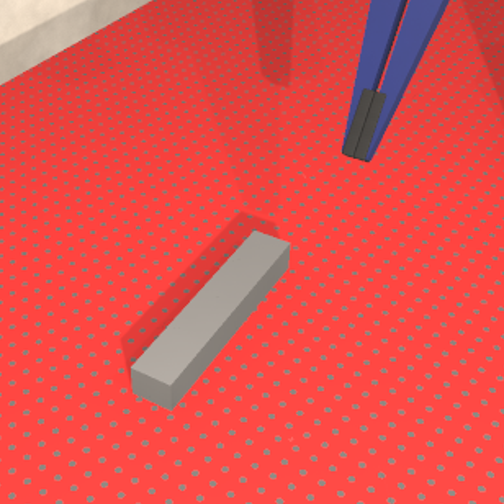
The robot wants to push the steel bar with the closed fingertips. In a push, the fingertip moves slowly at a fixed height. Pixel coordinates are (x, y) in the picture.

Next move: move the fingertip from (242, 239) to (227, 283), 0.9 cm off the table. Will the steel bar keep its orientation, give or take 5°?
No
